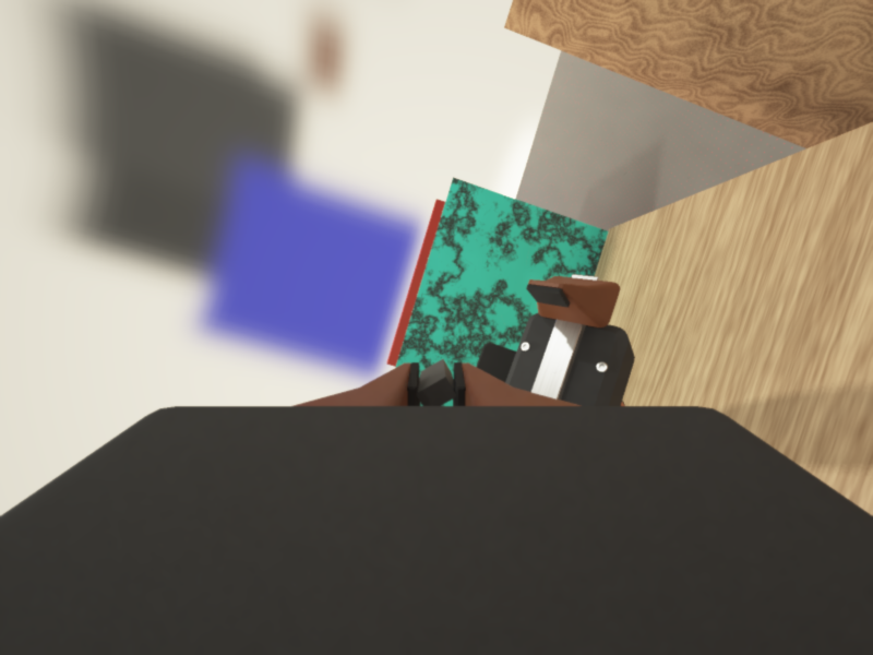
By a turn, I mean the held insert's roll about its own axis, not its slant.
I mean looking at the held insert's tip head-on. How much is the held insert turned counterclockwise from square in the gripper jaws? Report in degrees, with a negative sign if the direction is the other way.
-30
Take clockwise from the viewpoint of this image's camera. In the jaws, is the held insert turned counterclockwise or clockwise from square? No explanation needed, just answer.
counterclockwise
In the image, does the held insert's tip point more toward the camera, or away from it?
away
